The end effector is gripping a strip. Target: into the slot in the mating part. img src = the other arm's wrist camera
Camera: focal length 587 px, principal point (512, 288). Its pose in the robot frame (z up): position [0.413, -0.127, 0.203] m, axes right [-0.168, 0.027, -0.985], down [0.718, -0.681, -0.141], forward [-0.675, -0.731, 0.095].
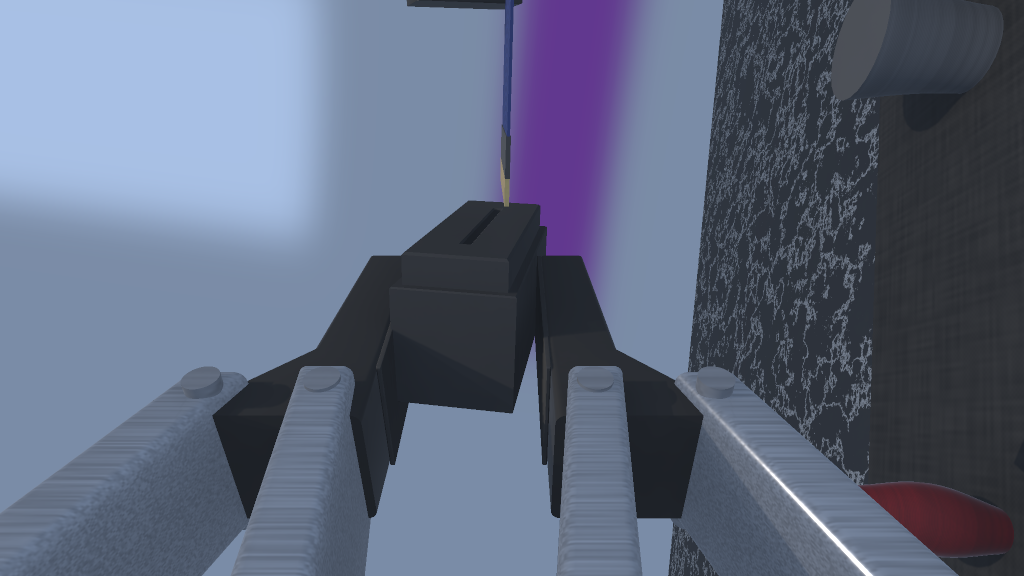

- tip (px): (504, 190)
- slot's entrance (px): (483, 223)
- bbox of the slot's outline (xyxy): [461, 208, 501, 243]
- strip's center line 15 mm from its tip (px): (506, 97)
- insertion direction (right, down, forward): [-0.03, 0.95, 0.32]
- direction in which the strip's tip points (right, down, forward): [-0.03, 0.95, 0.32]
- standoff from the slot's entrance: 6.6 mm
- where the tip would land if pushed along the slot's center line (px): (503, 227)
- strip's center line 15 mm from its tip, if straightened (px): (506, 97)
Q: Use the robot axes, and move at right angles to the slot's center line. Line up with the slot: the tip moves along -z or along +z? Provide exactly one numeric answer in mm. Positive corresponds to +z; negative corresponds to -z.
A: 3.8
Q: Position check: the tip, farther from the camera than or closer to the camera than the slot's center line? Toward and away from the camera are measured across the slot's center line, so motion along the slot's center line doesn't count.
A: closer
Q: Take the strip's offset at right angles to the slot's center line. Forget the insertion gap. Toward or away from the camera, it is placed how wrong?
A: Too much toward the camera
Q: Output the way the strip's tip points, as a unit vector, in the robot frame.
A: [0.47, -0.88, -0.07]
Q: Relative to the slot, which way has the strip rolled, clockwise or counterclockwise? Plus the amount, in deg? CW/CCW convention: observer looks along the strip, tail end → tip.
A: 11° counterclockwise
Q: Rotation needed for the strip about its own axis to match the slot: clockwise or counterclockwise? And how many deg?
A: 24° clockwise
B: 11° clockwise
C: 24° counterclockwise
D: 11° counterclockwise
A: B
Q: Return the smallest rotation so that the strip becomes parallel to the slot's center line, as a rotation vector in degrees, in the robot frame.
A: [0, 0, 0]
